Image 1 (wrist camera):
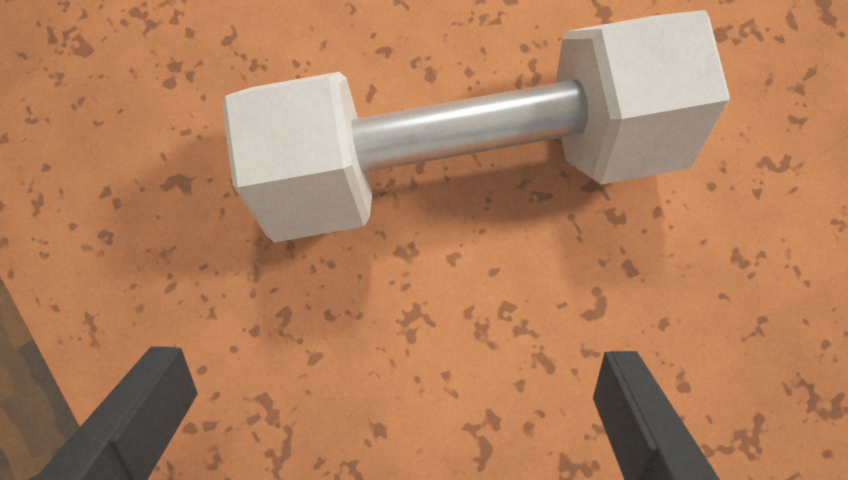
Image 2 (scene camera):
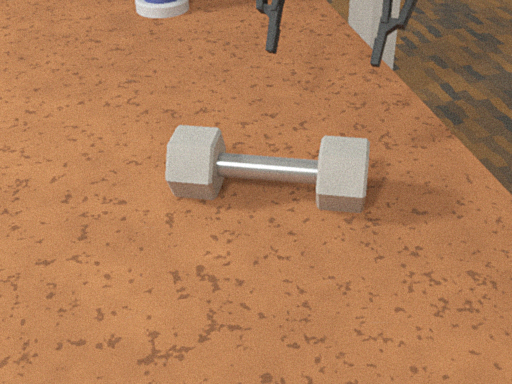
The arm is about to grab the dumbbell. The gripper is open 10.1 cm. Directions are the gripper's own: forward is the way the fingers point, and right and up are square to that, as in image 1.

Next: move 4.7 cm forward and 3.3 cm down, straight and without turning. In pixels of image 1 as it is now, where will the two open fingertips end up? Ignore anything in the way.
(272, 341) and (541, 344)

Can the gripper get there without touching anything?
Yes.

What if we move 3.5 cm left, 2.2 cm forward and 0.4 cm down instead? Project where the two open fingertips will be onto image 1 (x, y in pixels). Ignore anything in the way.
(114, 324) and (451, 327)
